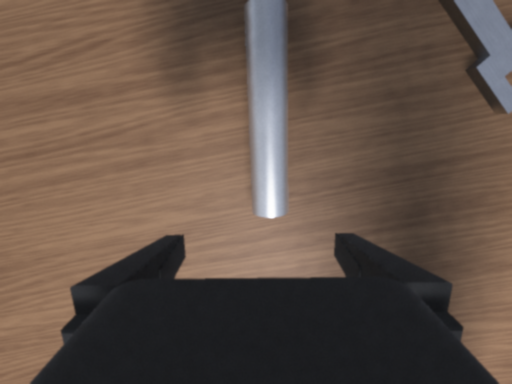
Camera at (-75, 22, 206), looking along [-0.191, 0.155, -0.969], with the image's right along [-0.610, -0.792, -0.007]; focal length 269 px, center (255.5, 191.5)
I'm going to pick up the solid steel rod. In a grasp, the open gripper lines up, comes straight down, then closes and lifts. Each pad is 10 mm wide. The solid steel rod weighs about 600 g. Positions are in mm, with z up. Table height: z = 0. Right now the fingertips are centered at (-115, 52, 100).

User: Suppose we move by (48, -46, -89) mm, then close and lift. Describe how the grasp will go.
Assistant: It's held firmly, and lifts cleanly.
